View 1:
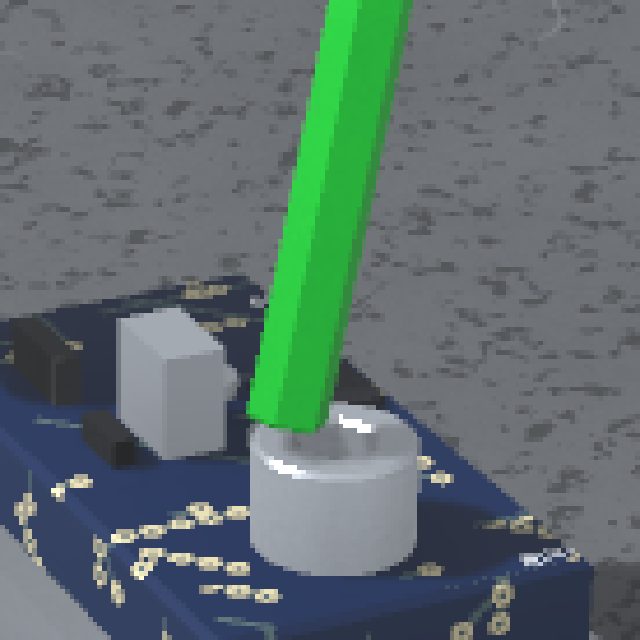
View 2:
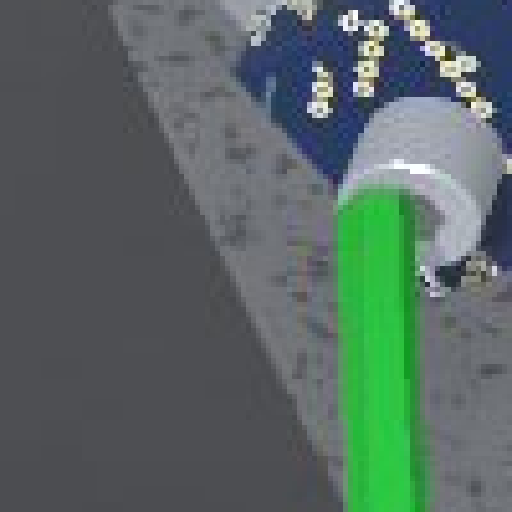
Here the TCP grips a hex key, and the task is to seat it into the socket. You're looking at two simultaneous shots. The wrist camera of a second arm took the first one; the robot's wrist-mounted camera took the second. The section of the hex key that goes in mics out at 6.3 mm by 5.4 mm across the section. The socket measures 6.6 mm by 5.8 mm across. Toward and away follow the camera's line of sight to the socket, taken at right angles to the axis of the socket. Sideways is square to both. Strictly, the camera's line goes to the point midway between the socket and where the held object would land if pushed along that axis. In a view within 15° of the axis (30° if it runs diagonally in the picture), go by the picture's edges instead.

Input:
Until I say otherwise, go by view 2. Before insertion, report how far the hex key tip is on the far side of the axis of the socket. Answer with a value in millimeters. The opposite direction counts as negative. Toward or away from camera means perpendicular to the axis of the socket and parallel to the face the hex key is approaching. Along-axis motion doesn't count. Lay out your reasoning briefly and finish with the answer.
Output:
View 2: tip at (376, 203), socket at (407, 220)
View 1: tip at (285, 424), socket at (336, 438)
Let g be the gap along the axis, d the offset away from view 2's camera, and s the offset to the right in view 2
s ≈ -3.0 mm
In view 2 it looks -0.5 mm out along the axis: 0.74 g + 0.67 d + 0.01 s = -0.5
In view 1 it looks 0.9 mm out along the axis: 0.89 g - 0.16 d + 0.42 s = 0.9
Solving: g = 1.9 mm, d = -2.8 mm
Answer: -2.8
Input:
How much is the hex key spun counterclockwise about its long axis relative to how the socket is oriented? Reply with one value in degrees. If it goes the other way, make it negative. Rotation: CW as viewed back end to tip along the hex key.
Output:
-16
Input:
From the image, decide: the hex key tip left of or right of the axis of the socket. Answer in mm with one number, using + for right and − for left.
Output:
-3.0
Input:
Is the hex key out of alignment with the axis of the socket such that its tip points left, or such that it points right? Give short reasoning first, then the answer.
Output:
Tip at (376, 203)
20 mm back along its center line: (381, 411)
If it were straight, that would be at (309, 391)
The difference has a component of 74.7 px right
At about 12.73 px/mm, that's 74.7 / 12.73 = 5.9 mm
Its back end leans asin(5.9 / 20) = 17° that way, so its tip points left
Answer: Left
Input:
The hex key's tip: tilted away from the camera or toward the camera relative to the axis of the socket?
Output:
Toward
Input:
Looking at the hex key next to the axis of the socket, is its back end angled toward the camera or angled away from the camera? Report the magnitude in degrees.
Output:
4° away
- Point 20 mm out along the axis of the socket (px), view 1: (344, 195)
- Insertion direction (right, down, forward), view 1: [0.00, 0.85, 0.52]
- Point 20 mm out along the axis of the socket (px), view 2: (345, 403)
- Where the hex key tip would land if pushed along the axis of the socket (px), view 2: (382, 187)
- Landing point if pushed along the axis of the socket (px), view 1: (285, 446)
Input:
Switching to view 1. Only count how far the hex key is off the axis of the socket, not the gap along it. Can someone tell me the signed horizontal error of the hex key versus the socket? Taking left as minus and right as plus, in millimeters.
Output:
-3.8 mm
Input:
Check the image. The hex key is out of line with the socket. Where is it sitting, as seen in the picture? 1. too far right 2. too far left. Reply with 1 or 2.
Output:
2
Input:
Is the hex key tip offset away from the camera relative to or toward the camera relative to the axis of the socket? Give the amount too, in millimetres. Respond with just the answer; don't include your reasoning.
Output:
1.7 mm toward
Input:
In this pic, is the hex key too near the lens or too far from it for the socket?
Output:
Too near
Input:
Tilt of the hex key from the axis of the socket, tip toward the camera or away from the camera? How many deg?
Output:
15° toward
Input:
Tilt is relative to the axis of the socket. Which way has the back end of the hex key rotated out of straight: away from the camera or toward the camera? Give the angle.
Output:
Away from the camera, 15°
